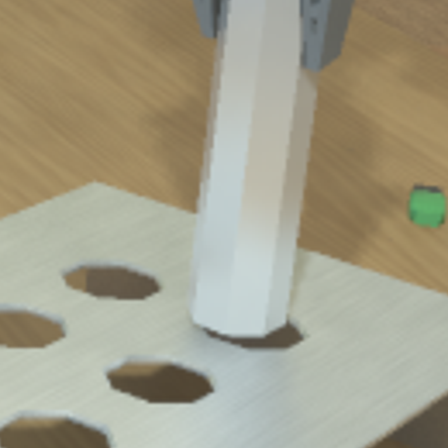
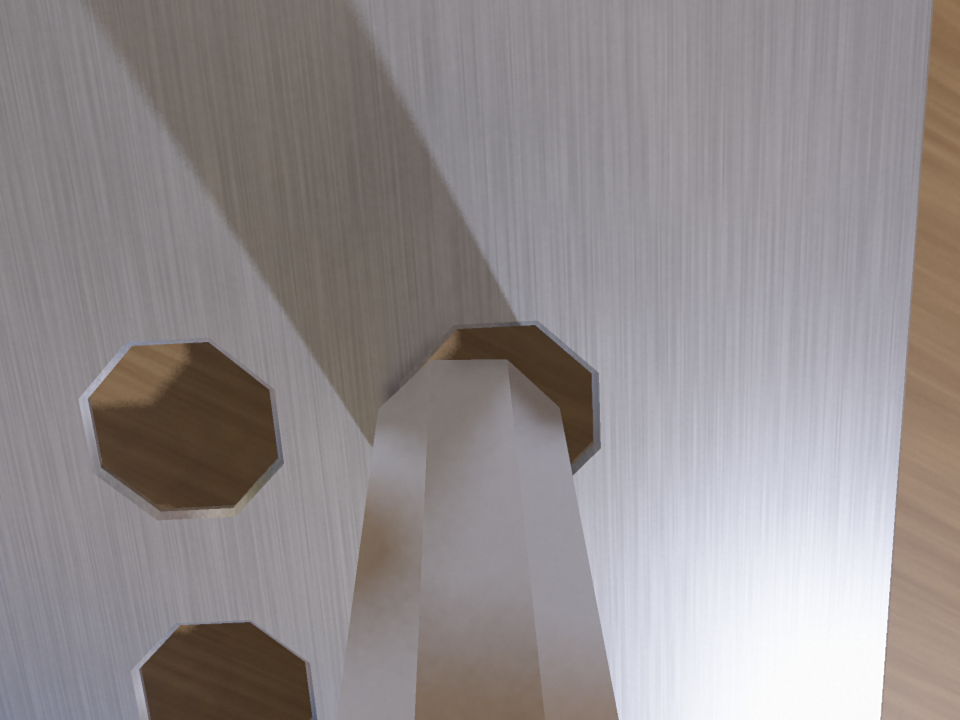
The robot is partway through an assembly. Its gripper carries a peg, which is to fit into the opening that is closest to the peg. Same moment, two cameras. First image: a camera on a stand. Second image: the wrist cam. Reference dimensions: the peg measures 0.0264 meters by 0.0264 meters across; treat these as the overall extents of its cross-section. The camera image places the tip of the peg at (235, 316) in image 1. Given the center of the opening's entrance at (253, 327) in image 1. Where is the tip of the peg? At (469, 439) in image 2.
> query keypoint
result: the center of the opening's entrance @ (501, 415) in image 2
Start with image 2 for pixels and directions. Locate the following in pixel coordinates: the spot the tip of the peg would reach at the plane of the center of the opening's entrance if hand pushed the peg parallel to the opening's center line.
(469, 432)

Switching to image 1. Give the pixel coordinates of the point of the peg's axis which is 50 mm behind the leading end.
(256, 151)

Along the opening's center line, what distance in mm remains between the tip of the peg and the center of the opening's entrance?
2.7 mm

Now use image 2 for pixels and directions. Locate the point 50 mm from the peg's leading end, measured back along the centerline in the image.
(474, 652)

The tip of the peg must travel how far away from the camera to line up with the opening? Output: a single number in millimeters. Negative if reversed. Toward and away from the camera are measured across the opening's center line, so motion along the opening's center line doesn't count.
-2.8

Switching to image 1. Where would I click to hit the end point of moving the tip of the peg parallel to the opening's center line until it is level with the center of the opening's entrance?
(234, 324)

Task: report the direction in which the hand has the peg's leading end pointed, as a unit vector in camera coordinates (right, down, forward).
[-0.13, 0.89, 0.43]

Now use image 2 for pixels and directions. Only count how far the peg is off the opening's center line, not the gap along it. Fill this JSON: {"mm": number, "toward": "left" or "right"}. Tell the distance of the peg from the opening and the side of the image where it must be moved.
{"mm": 4.7, "toward": "right"}

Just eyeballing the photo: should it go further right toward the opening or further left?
It should go further right.

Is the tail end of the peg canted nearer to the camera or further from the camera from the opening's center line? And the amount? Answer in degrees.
further, 3°

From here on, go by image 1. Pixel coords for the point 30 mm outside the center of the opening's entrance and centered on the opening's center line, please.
(266, 228)

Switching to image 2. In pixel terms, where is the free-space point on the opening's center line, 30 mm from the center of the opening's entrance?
(502, 511)

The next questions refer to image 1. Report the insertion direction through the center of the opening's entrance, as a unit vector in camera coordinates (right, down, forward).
[-0.13, 0.92, 0.37]

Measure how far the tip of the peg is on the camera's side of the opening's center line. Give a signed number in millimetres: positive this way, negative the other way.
-0.2
